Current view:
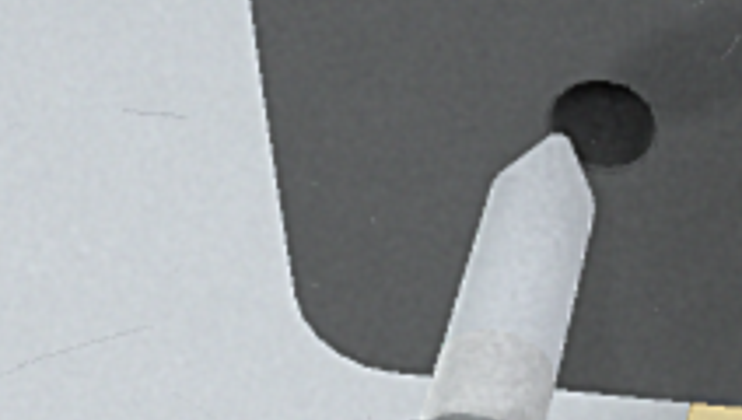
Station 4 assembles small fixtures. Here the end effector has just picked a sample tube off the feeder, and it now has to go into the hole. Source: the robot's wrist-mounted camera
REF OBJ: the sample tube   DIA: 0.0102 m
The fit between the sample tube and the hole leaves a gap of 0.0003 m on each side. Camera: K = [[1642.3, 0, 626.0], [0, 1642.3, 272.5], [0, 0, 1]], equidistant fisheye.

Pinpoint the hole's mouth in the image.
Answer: [602, 127]
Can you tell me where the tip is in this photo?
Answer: [558, 144]
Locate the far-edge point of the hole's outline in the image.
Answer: [590, 168]
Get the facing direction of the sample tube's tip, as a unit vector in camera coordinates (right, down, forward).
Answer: [0.14, -0.67, 0.73]
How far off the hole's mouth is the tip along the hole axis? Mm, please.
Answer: 3.4 mm
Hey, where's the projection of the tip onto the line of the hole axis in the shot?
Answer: [597, 146]
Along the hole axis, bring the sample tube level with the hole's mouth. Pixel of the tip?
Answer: [563, 124]
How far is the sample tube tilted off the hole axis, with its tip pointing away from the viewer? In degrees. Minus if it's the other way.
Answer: -2
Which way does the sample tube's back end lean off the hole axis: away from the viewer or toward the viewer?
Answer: away
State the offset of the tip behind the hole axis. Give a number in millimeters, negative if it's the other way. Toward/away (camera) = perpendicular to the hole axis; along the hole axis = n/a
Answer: 0.9
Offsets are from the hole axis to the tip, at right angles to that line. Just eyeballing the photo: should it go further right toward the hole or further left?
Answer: It should go further right.
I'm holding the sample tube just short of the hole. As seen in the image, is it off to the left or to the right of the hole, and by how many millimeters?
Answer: To the left, 3.8 mm
